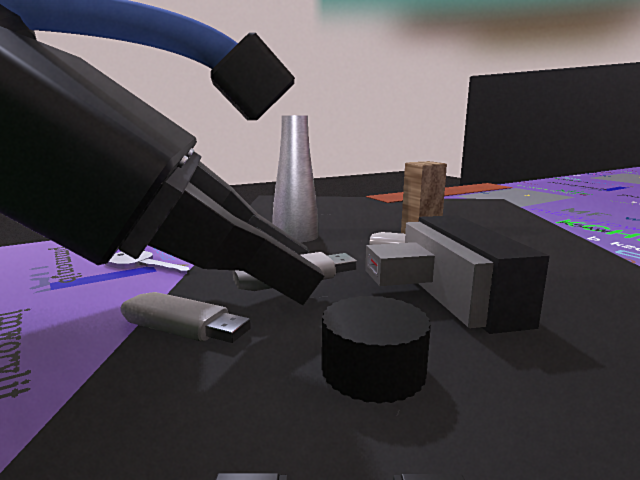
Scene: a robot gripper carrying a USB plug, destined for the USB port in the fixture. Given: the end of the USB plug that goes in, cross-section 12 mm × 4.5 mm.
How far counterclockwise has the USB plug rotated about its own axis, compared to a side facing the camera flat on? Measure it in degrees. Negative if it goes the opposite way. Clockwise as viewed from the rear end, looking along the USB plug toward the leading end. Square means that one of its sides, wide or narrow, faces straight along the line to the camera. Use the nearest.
-22

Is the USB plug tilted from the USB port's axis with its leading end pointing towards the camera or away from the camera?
Away

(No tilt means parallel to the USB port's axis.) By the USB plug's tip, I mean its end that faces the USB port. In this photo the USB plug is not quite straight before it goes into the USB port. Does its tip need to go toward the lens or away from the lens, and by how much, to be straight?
Toward the lens, 10°

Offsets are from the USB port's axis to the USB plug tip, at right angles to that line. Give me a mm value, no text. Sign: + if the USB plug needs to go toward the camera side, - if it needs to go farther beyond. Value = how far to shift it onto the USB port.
4

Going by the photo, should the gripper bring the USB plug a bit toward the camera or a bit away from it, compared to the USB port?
A bit toward the camera, 4 mm.

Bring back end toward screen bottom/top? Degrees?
Toward screen top, 5°
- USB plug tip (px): (351, 261)
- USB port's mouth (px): (372, 264)
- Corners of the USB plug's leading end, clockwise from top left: (345, 252), (357, 260), (357, 269), (345, 261)
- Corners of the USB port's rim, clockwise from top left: (368, 255), (377, 264), (376, 274), (368, 265)
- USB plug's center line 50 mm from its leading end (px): (244, 277)
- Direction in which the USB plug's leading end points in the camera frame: [0.92, -0.11, 0.38]
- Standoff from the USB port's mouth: 9 mm
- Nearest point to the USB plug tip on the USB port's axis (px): (353, 266)
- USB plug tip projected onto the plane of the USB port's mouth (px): (369, 259)
